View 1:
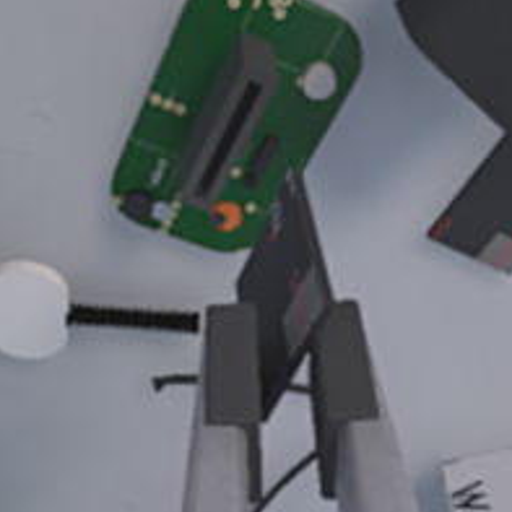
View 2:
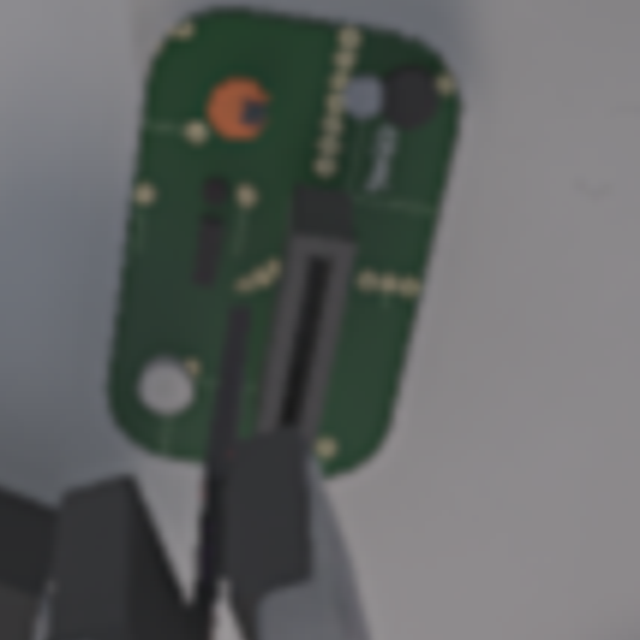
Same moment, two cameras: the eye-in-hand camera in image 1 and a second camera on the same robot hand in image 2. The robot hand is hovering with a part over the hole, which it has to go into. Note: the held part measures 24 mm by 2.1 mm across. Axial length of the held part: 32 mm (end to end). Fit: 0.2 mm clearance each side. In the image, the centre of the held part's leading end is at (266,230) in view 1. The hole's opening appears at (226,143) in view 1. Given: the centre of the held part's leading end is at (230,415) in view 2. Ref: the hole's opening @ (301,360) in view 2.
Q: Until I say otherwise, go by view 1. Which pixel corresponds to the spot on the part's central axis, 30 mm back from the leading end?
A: (290,358)
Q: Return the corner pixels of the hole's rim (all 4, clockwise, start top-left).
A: (249,79), (263,86), (205,200), (192,195)
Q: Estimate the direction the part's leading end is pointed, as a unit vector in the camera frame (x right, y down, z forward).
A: [-0.13, -0.71, 0.69]
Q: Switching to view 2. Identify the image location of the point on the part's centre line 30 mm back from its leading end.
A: (205,584)
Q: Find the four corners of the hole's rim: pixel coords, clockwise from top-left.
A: (309,254), (334,258), (294,458), (271,455)
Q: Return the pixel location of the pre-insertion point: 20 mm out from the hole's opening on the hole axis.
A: (302,453)
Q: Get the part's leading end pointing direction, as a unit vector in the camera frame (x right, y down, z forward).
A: [0.08, -0.55, 0.83]
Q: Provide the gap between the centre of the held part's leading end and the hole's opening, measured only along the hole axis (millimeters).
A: 19 mm
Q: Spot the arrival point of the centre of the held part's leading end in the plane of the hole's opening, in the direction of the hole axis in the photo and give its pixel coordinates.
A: (235,330)
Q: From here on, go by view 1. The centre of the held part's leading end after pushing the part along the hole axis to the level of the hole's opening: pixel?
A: (258,169)
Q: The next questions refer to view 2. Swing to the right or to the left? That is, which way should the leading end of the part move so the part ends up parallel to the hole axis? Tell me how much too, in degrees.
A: left, 2 deg
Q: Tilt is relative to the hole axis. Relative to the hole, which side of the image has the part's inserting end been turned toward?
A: Right
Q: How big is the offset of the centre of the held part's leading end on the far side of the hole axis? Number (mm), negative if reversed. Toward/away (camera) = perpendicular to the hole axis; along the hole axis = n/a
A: -3
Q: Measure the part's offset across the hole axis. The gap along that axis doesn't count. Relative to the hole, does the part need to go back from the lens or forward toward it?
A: Back from the lens, 3 mm.
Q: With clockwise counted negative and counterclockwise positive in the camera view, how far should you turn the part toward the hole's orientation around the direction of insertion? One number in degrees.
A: -4°
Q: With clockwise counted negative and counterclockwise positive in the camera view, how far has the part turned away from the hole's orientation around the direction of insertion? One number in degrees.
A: +4°
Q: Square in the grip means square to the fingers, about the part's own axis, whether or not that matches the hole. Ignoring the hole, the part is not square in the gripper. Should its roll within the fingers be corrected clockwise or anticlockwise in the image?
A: Anticlockwise
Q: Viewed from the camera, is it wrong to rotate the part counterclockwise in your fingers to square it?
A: No
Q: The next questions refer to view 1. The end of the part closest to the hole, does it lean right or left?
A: It leans left.
